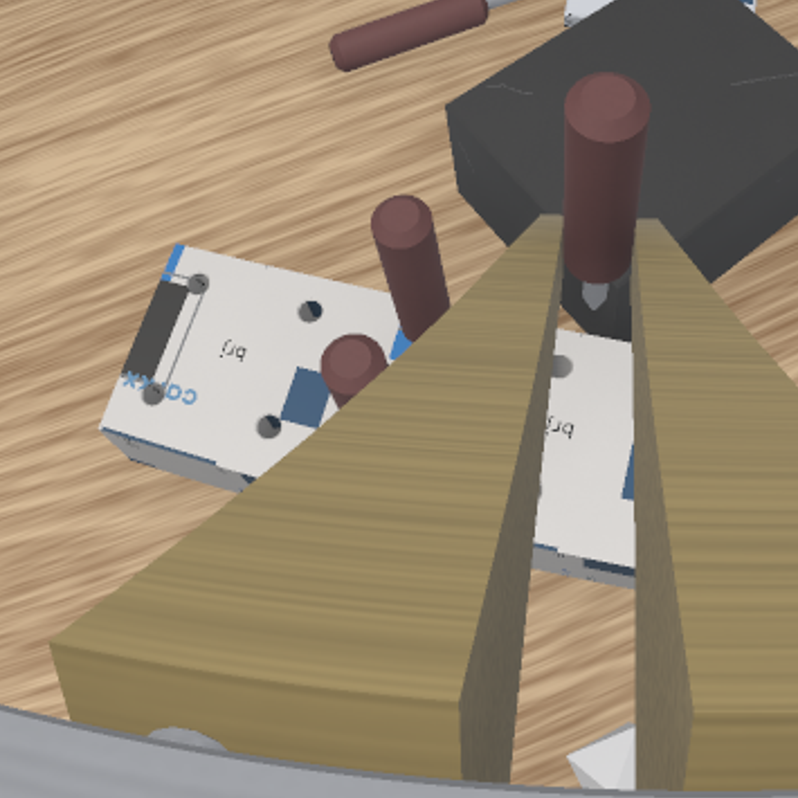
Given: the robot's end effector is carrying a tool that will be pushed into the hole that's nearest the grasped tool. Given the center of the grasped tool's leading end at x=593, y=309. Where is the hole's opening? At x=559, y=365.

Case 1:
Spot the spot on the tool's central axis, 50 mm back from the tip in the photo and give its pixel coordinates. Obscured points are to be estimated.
x=604, y=154
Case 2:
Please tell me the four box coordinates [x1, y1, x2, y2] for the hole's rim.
[546, 354, 571, 377]
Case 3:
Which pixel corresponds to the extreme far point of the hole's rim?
x=559, y=353
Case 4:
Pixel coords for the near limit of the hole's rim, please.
x=559, y=377
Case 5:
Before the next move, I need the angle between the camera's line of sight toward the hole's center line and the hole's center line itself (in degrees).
23.3°
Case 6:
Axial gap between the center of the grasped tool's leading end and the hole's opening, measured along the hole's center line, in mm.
37 mm
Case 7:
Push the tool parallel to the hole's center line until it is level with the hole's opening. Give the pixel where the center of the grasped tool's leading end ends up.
x=590, y=389
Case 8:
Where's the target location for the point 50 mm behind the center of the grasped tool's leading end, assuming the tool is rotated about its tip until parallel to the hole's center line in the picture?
x=600, y=145
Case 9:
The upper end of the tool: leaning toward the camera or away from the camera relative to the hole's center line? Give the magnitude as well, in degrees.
toward, 1.8°
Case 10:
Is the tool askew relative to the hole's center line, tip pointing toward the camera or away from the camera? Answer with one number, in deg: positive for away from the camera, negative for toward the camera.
1.8
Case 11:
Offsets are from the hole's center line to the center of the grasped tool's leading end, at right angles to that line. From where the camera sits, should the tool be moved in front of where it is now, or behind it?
behind
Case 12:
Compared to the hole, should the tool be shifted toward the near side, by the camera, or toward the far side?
Toward the far side, 5 mm.
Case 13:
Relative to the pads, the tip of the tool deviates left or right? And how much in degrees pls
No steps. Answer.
left, 0.6°
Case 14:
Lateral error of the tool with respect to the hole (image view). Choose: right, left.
Right
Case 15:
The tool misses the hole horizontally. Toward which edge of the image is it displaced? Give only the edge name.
right
